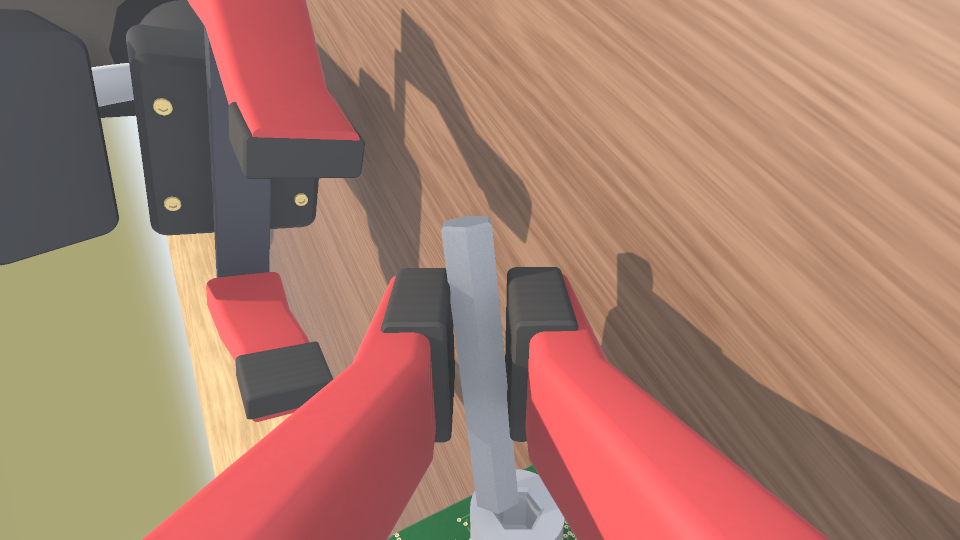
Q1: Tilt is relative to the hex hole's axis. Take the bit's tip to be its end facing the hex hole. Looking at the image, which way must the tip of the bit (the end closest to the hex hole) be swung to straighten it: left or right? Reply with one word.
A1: left
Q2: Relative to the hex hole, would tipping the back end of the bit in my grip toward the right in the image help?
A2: Yes
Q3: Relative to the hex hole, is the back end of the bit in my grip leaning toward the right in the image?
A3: No
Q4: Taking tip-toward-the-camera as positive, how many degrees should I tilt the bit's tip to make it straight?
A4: -8 degrees
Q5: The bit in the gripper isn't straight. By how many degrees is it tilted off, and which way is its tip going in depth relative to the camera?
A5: 8°, tip toward the camera
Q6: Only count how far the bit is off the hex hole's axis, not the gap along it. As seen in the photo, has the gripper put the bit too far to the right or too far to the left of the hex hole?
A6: It has put it too far to the left.
